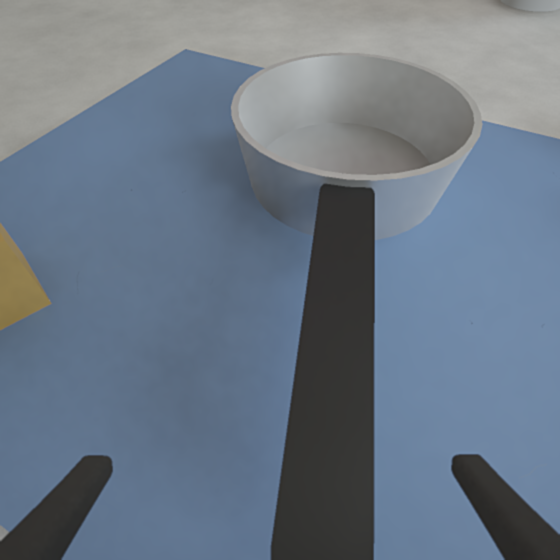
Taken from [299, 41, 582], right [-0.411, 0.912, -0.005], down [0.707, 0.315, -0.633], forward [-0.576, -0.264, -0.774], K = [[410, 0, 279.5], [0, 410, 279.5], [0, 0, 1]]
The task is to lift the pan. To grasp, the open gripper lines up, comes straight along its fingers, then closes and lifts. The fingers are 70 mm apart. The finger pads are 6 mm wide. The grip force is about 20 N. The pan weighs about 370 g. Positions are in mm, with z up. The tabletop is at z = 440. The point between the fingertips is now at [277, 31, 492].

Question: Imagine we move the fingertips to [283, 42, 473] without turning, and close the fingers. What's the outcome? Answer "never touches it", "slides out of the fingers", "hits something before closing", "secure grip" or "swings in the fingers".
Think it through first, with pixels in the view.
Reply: Open fingertips: [165, 534] and [472, 533]
Their height above the table: 33 mm
Way in: clear.
The fingers overlap it by 11 mm from their tips.
Width at the pads: 22 mm
Once gripped, the pads press on it about 5° from head-on.
Weight: about 370 g
Center of mass: [346, 164]
That's more twist than the pads can resist.
Answer: swings in the fingers
